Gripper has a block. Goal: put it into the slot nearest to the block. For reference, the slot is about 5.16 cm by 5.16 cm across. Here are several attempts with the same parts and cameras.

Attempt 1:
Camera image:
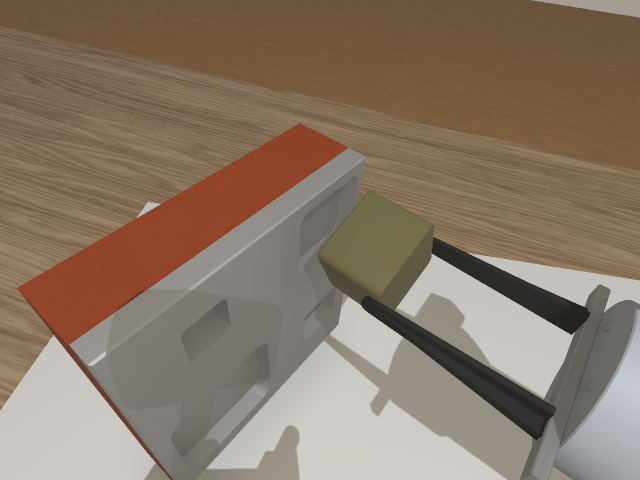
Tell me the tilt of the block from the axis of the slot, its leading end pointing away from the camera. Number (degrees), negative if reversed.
+1
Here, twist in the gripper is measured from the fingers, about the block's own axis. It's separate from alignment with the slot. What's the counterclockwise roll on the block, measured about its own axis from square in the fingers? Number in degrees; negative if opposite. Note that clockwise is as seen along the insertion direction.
+23
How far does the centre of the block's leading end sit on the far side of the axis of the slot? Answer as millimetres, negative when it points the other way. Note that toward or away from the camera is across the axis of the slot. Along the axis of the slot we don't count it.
-3
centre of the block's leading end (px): (350, 240)
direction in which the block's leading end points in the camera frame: [-0.76, -0.49, 0.42]
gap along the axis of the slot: 17 mm

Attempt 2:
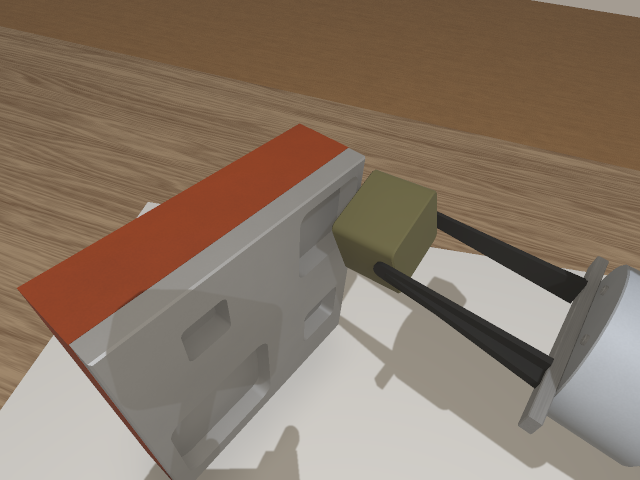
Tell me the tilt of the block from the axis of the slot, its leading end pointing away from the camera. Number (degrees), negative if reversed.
+5
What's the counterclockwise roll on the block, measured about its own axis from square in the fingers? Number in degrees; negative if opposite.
+19
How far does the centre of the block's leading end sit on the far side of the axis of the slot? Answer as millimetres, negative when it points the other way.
+12
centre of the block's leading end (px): (359, 219)
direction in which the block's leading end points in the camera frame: [-0.79, -0.39, 0.48]
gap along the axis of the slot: 10 mm

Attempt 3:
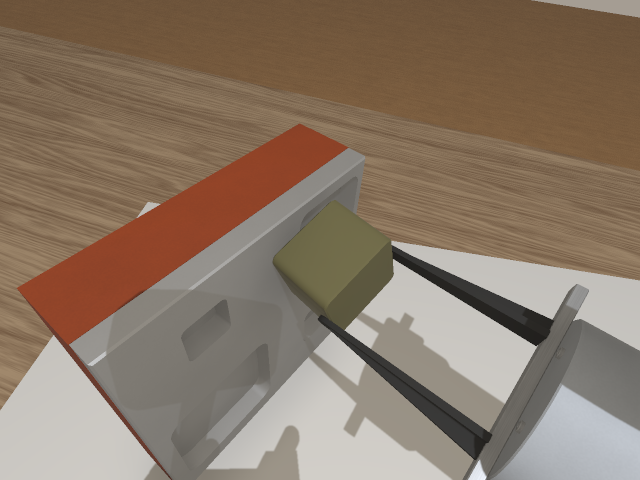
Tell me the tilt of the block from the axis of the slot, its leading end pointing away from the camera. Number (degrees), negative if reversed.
+3
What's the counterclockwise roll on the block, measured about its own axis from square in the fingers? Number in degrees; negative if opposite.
0
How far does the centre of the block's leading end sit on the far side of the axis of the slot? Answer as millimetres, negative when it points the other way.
-12
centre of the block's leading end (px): (312, 248)
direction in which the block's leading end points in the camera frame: [-0.70, -0.55, 0.45]
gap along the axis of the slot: 3 mm

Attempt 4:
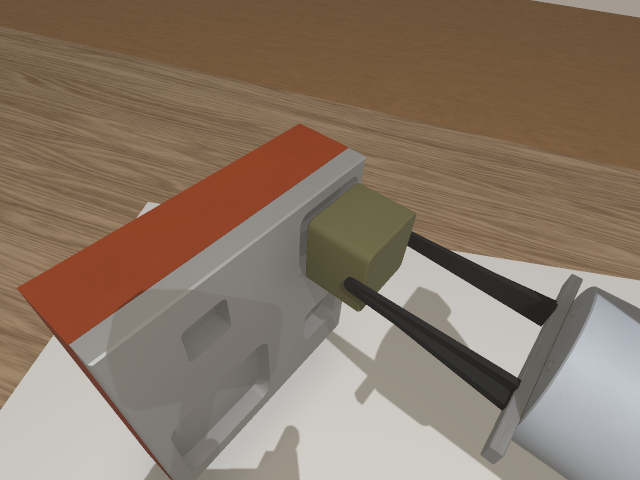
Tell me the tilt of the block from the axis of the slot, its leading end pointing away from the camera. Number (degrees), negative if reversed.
0
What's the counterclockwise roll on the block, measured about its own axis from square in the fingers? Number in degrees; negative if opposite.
0
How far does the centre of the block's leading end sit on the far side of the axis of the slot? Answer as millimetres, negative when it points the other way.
0
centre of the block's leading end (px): (331, 230)
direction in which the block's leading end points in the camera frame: [-0.78, -0.48, 0.40]
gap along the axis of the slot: 3 mm

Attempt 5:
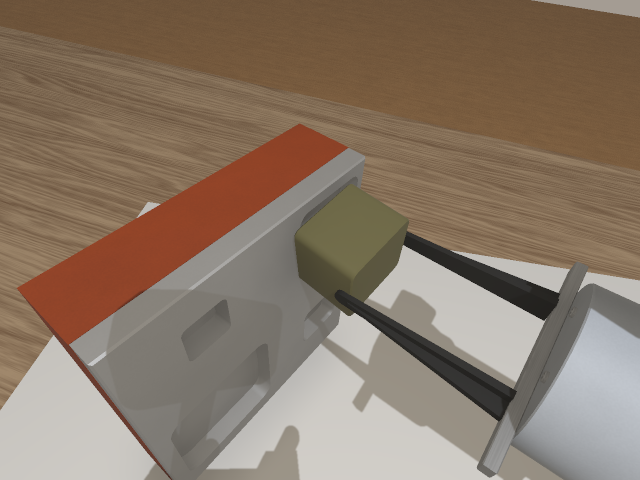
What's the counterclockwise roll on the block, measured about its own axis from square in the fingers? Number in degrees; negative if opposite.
0
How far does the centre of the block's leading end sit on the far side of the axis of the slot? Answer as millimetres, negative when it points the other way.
-7
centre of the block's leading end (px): (324, 231)
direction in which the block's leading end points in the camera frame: [-0.75, -0.54, 0.39]
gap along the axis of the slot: 2 mm
